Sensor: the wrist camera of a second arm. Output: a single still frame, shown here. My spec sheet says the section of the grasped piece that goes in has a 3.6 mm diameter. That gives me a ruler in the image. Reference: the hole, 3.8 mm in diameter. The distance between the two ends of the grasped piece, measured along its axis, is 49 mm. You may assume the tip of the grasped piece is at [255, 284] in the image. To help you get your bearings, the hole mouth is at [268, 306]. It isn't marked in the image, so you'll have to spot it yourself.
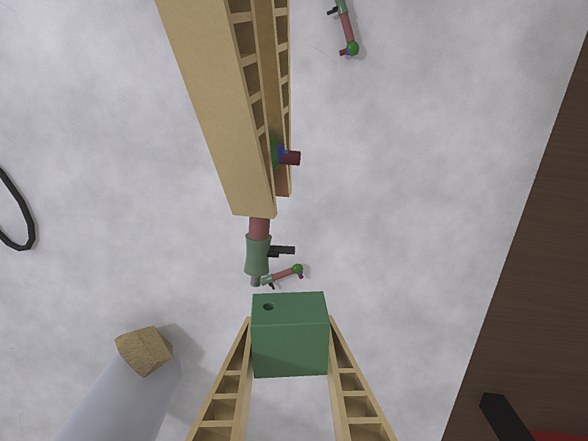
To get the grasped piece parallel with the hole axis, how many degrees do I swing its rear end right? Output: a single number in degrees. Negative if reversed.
-6
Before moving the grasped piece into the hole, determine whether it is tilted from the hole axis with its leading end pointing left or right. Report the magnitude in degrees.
left, 6°
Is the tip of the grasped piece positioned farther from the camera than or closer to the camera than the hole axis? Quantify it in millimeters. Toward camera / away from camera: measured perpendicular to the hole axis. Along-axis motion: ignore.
farther, 6 mm
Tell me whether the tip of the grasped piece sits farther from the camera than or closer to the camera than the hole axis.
farther
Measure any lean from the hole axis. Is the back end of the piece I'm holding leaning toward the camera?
No.
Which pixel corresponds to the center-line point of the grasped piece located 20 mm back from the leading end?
[259, 229]
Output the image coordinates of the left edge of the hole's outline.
[263, 306]
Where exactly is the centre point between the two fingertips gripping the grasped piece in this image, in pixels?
[263, 203]
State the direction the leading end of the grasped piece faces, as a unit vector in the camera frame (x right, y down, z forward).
[-0.09, 0.94, 0.33]
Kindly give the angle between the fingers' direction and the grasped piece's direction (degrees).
16°
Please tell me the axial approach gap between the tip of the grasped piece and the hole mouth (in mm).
4 mm
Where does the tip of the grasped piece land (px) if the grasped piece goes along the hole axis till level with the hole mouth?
[256, 295]
